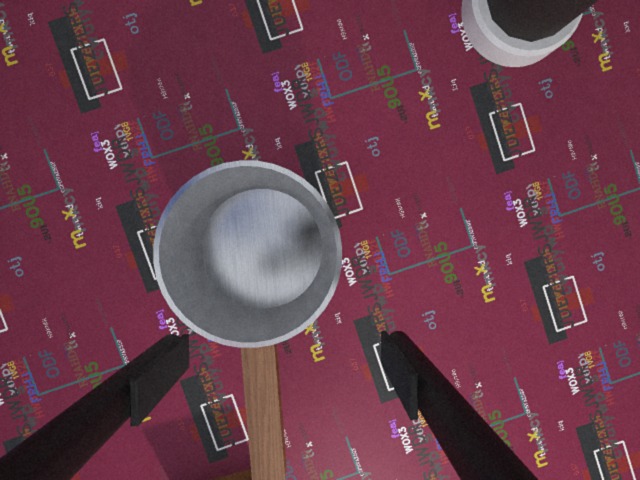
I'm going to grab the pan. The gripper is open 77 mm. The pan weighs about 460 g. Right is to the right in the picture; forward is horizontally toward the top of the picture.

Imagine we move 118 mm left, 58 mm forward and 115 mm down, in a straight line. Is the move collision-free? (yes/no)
no

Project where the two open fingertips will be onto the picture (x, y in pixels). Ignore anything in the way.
[84, 215] and [190, 215]

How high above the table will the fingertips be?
26 mm

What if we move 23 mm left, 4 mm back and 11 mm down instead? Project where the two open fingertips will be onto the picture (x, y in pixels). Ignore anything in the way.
[145, 350] and [323, 348]

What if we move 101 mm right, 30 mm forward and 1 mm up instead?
[440, 275] and [625, 273]
